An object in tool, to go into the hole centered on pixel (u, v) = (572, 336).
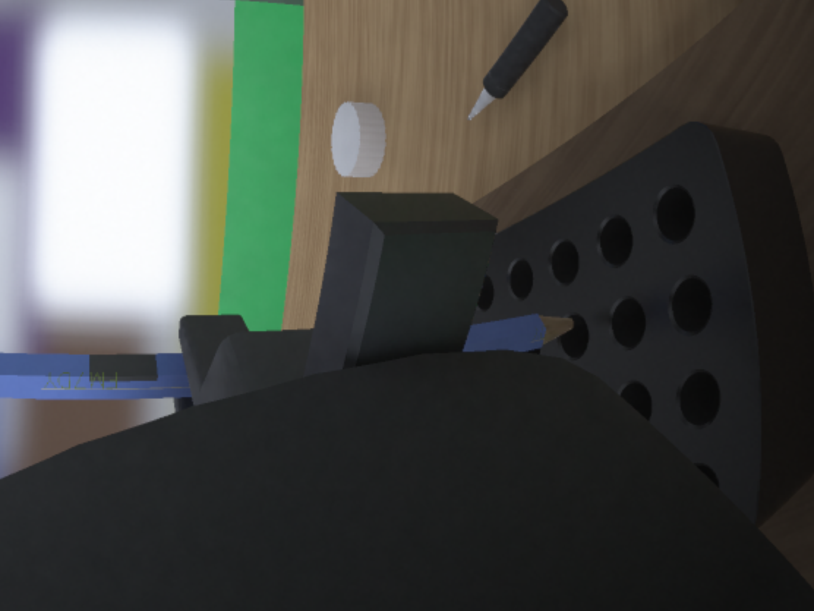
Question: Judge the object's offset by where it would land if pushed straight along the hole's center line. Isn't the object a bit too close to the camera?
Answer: Yes
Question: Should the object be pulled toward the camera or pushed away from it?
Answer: pushed
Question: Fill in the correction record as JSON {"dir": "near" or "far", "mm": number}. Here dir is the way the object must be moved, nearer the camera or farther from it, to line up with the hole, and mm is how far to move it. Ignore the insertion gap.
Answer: {"dir": "far", "mm": 5.6}
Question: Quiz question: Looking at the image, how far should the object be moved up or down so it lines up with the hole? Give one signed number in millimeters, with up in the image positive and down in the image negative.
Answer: -3.2 mm
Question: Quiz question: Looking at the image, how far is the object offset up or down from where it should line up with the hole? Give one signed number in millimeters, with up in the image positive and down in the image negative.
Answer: +3.2 mm
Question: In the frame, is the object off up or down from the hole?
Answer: up
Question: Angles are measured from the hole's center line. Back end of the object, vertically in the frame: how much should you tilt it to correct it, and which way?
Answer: 2.4°, up
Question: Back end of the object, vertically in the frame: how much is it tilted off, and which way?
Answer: 2.4°, down
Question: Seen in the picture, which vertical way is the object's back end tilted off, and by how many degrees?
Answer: Down, 2.4°
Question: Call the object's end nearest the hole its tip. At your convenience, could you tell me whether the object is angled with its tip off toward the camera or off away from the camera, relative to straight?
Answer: Away
